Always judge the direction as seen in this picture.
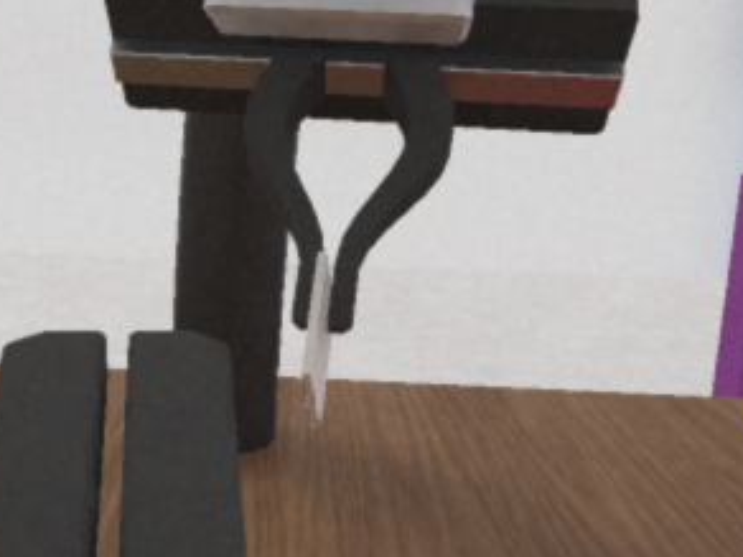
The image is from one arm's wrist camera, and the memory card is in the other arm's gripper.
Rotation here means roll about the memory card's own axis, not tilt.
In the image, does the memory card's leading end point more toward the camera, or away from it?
Toward
